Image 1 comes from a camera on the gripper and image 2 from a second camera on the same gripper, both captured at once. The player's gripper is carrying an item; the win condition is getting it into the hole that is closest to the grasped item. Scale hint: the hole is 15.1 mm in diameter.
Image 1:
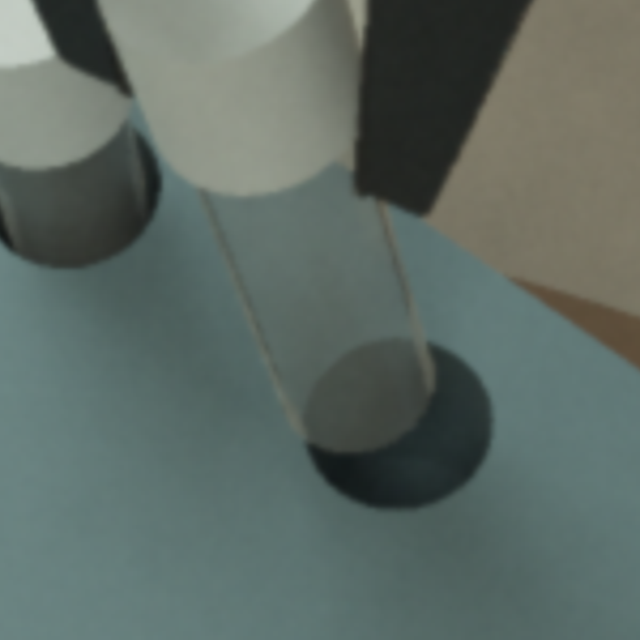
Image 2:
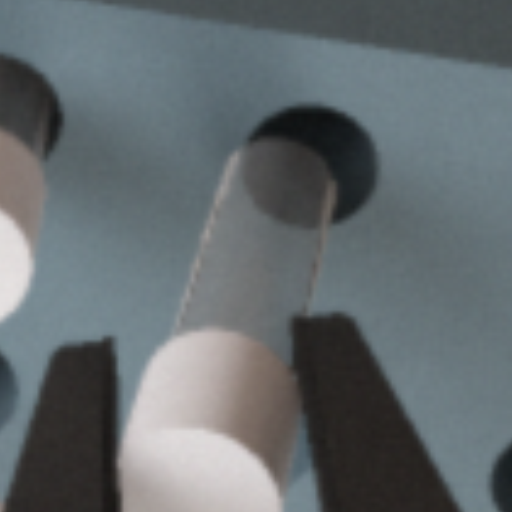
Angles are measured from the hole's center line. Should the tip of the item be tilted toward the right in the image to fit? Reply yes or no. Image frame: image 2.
no
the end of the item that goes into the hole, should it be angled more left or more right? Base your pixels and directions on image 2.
left
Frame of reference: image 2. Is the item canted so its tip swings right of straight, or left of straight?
Right
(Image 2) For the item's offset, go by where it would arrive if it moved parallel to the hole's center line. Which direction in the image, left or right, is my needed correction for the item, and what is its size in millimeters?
Right, 3 mm
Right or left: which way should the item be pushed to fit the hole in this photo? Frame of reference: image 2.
It should be pushed to the right.
